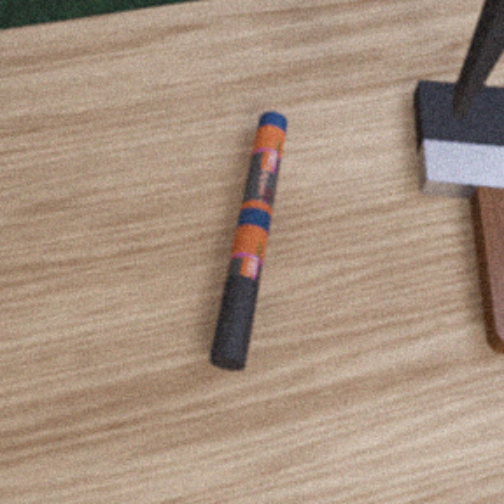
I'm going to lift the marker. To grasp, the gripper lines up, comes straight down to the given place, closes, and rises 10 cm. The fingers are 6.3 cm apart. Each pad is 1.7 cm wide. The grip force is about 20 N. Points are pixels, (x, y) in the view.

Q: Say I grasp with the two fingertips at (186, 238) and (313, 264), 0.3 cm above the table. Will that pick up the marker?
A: Yes
